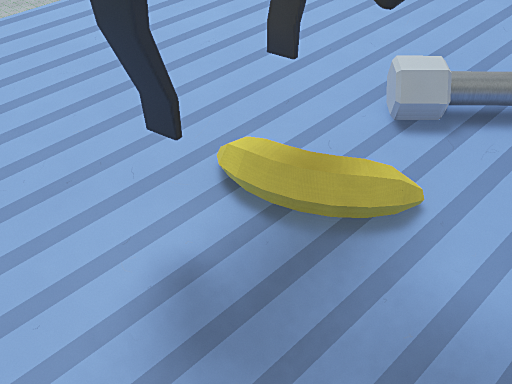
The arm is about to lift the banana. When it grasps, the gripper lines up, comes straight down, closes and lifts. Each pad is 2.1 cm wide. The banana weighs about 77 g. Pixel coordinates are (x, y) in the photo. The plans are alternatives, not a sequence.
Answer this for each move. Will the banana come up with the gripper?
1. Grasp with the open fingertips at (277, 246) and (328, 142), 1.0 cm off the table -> Yes.
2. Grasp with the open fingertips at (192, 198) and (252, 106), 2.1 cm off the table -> No.
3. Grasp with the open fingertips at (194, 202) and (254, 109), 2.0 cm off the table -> No.
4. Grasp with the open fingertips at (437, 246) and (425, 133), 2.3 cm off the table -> No.
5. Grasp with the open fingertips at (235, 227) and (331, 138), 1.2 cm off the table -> Yes.
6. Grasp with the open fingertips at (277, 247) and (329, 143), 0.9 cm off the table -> Yes.
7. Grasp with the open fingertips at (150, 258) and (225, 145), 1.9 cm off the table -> No.
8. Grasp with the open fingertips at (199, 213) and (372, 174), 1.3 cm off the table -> No.
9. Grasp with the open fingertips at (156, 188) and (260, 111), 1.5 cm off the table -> No.
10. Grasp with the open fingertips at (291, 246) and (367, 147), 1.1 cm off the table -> Yes.
